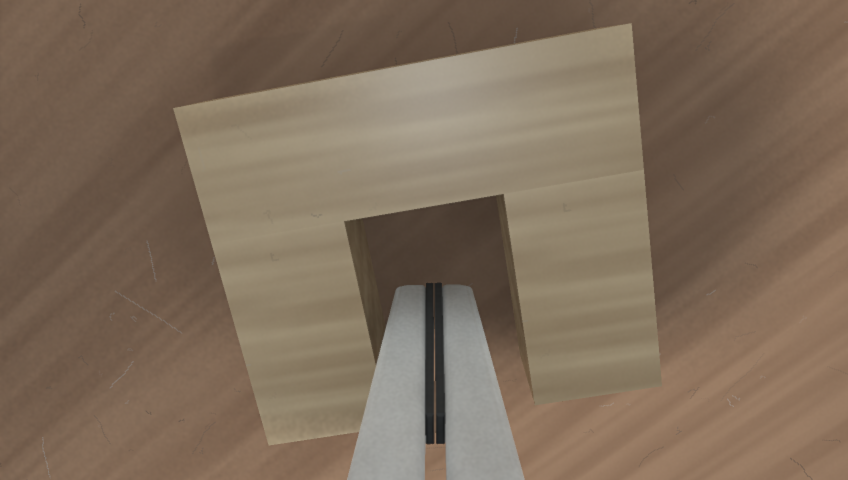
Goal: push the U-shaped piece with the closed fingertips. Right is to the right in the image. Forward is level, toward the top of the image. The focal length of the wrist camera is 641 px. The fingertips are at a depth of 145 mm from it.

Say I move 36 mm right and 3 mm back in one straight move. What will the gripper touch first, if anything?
The U-shaped piece

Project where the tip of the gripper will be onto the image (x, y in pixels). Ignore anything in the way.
(594, 308)

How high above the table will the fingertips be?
7 mm
